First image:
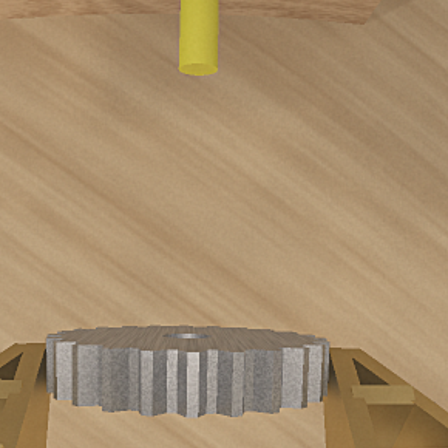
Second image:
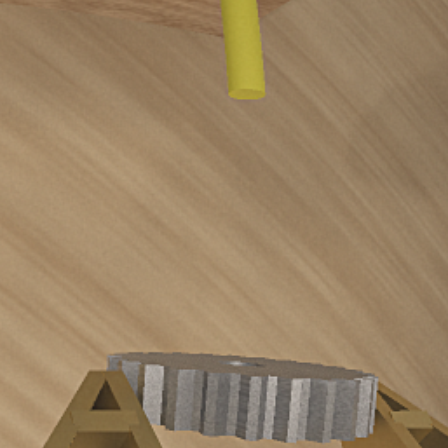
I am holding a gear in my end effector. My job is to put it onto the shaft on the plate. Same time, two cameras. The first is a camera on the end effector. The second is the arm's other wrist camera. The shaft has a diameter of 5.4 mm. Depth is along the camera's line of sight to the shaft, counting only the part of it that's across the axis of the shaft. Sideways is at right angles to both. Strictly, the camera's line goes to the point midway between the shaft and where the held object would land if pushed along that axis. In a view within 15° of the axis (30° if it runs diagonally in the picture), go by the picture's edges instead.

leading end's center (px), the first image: (187,335)
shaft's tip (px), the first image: (198,69)
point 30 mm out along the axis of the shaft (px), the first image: (194,281)
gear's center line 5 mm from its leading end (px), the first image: (187,372)
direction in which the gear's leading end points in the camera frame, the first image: [0.02, -0.99, -0.12]
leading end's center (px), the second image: (242,363)
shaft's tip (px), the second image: (246,94)
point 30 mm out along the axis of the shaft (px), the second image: (250,309)
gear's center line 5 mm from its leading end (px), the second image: (240,400)
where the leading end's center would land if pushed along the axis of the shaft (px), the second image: (242,93)
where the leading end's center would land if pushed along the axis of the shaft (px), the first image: (192,69)
